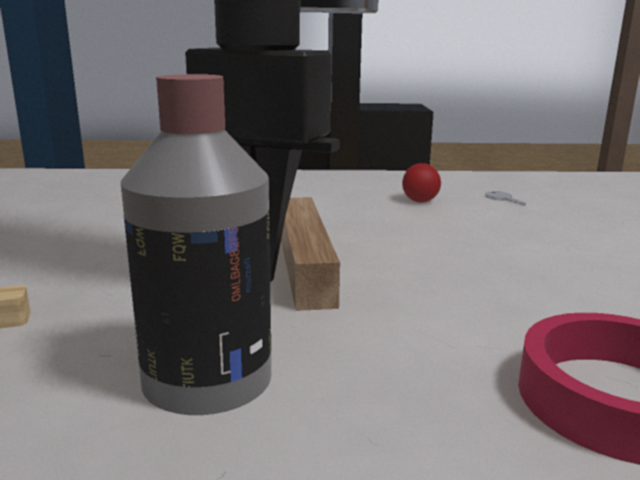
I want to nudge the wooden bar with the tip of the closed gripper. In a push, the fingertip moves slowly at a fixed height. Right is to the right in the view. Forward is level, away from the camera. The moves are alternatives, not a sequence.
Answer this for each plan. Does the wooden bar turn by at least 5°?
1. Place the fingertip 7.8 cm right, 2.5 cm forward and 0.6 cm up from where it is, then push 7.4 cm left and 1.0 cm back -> Yes
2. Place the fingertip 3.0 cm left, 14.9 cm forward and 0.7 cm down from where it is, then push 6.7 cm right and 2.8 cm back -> Yes
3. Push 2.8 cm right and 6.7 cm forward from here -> Yes
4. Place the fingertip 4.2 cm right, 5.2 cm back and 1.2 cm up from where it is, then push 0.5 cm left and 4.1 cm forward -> No
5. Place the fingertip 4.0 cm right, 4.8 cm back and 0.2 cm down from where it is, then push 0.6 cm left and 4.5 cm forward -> No
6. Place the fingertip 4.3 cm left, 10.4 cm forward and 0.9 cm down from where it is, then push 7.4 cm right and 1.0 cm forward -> Yes
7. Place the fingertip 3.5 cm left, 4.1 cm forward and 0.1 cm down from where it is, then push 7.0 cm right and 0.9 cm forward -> Yes
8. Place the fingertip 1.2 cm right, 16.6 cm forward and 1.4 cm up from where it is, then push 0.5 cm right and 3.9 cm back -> No
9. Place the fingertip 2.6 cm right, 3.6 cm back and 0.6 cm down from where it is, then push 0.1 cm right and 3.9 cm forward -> No
